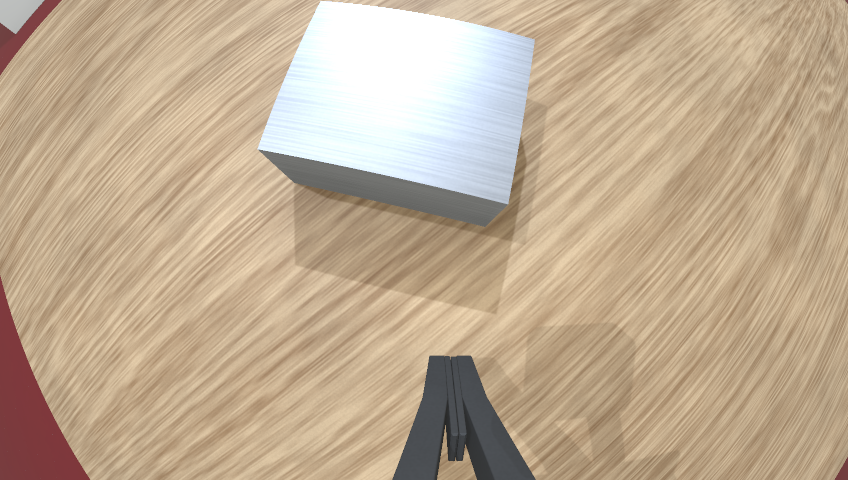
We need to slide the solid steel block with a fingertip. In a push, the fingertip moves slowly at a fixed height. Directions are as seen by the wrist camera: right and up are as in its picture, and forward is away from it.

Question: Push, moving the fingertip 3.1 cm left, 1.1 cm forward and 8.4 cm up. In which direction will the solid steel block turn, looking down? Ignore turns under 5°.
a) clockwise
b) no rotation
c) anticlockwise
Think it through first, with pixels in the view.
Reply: The push goes from (449, 369) to (355, 104).
In the view, it goes mostly up.
The center of mass is at (404, 111). Projected to the push's height, it's at (403, 95).
The push's line passes left of the center of mass.
Pushing up, left of the center of mass, turns it clockwise.
Answer: a

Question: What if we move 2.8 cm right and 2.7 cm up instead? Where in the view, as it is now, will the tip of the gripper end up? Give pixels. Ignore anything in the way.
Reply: (542, 279)

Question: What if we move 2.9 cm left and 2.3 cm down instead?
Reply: (356, 432)

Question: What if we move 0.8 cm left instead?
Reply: (423, 369)
